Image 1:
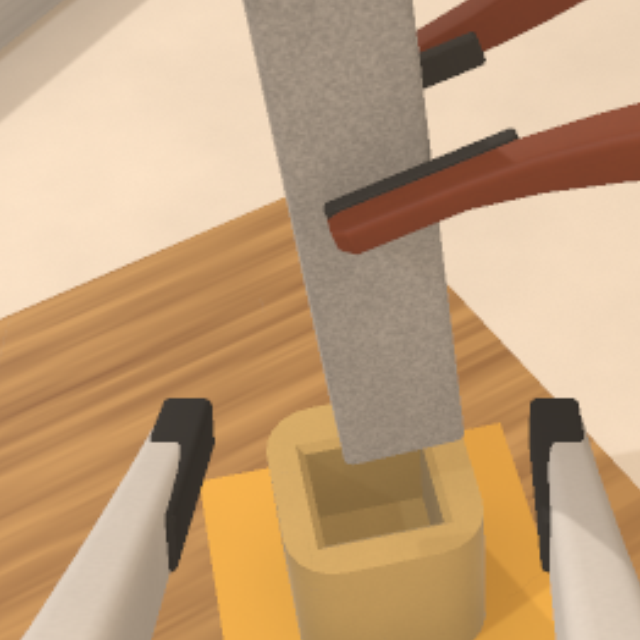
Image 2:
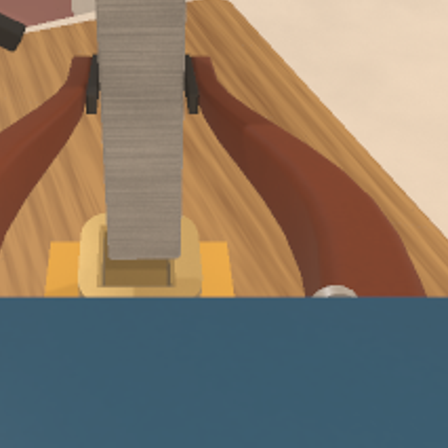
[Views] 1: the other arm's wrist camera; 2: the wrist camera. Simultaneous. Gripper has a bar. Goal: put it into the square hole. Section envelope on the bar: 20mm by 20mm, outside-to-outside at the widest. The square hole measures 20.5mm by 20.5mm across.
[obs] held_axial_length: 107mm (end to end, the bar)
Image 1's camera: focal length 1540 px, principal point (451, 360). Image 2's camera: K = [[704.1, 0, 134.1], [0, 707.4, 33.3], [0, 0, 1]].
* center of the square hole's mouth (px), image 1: (372, 482)
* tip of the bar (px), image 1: (393, 406)
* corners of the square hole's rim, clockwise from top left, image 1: (304, 449), (418, 427), (443, 517), (324, 541)
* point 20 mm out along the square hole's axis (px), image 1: (365, 406)
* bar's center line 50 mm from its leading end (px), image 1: (355, 183)
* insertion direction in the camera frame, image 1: [0.03, 0.68, 0.73]
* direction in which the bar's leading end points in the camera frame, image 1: [0.08, 0.65, 0.75]
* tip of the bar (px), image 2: (144, 232)
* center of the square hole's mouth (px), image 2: (136, 254)
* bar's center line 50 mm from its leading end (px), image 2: (141, 87)
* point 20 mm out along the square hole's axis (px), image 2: (136, 208)
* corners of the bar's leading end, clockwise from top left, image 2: (110, 207), (177, 206), (180, 258), (108, 259)
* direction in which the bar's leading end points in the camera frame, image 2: [0.02, 0.86, 0.50]
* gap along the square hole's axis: 16.1 mm
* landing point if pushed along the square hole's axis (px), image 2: (143, 268)
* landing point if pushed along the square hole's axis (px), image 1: (398, 467)

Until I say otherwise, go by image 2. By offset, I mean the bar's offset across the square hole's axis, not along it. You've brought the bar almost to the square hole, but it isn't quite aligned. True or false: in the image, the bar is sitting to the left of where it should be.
False

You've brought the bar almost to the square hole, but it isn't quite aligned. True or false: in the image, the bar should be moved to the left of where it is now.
True

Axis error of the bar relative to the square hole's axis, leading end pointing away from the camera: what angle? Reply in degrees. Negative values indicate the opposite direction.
-3

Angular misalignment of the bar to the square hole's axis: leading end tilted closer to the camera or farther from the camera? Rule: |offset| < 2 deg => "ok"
closer

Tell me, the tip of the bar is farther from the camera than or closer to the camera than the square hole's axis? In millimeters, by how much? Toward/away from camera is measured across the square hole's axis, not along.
closer, 5.0 mm

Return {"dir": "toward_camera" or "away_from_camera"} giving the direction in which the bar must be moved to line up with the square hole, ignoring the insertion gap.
{"dir": "away_from_camera"}

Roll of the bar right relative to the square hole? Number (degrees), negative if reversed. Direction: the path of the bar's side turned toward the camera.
0

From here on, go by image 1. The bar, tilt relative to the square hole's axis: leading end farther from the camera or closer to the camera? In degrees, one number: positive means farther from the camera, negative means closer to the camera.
1

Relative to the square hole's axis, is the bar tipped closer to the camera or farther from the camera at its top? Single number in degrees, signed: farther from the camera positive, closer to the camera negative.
-1
